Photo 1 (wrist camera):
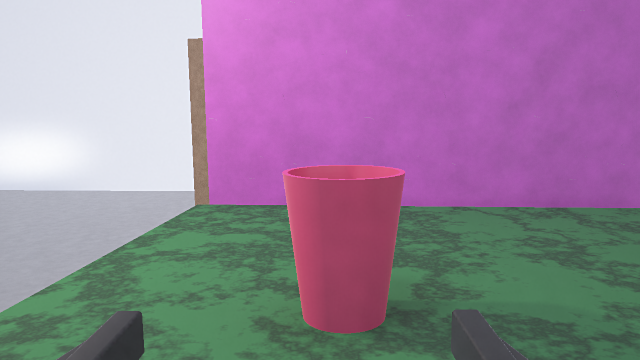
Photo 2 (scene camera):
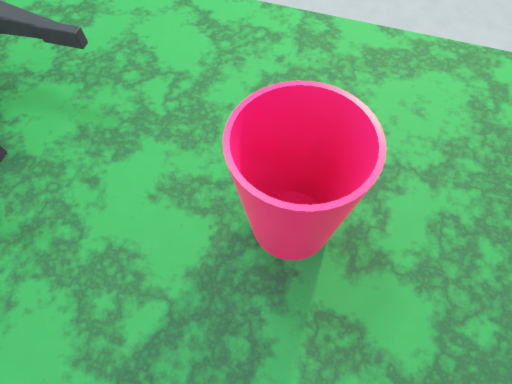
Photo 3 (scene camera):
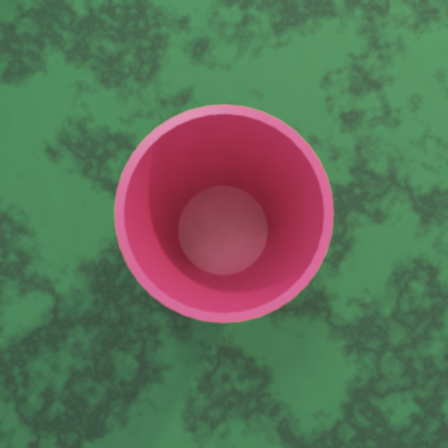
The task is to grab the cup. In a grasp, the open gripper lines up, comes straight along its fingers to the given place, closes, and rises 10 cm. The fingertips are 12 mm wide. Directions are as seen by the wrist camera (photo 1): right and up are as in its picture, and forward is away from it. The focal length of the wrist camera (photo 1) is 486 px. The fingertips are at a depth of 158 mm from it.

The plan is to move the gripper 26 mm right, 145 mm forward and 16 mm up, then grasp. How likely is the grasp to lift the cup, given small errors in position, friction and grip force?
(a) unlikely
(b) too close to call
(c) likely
a
